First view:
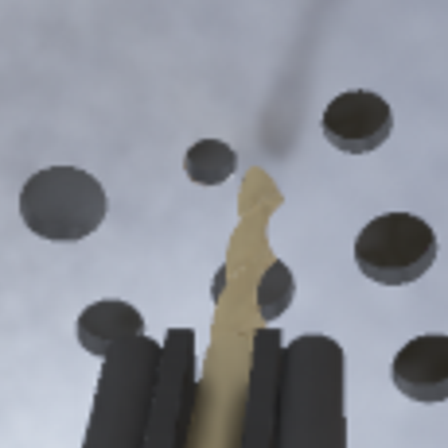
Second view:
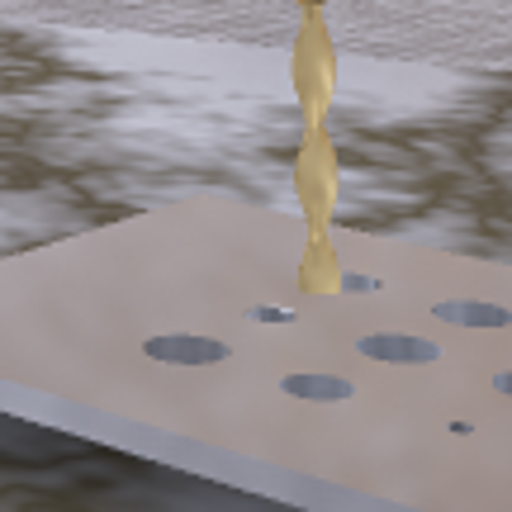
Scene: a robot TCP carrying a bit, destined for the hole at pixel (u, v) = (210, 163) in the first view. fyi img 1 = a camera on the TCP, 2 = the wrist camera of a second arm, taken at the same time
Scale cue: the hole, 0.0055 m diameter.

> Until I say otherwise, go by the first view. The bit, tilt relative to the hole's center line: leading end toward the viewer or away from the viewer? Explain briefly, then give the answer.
If it were straight, the bit would be seen about 28° from end-on
It's seen about 27° from end-on
Its tail end leans 28 - 27 = 1° toward the viewer, so its leading end points away from the viewer
Answer: away

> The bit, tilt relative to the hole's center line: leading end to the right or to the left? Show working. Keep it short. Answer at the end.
Leading end at [264, 183]
30 mm back along its center line: [236, 337]
If it were straight, that would be at [270, 346]
The difference has a component of 34.0 px to the left
At about 11.53 px/mm, that's 34.0 / 11.53 = 2.9 mm
Its tail end leans asin(2.9 / 30) = 6° that way, so its leading end points to the right
Answer: right

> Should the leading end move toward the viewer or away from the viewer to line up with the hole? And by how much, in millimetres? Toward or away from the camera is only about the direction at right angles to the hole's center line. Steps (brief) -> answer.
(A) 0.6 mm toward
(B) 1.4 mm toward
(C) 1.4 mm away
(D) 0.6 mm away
The first view: leading end at [264, 183], hole at [210, 163]
The second view: leading end at [319, 290], hole at [271, 314]
Let g be the gap along the axis, d the offset away from the first view's camera, and s the offset to the right in the first view
s ≈ 5.7 mm
In the first view it looks 2.1 mm out along the axis: 0.46 g + 0.89 d - 0.03 s = 2.1
In the second view it looks 3.0 mm out along the axis: 0.95 g - 0.23 d + 0.21 s = 3.0
Solving: g = 2.2 mm, d = 1.4 mm
Answer: B
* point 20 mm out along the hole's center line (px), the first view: [207, 260]
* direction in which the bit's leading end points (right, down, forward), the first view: [0.00, -0.28, 0.96]
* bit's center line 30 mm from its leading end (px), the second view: [312, 27]
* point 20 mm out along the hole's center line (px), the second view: [283, 138]
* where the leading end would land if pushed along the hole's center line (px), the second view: [318, 309]
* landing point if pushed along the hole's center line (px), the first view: [263, 173]

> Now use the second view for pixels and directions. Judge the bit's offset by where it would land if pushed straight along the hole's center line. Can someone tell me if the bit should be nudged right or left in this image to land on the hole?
It should be nudged left.

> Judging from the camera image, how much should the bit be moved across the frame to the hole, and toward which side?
5.1 mm toward the left

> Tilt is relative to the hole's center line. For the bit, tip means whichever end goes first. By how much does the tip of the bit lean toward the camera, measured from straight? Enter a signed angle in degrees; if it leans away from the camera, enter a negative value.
-2°

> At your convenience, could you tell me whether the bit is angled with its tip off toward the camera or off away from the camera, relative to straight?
Away
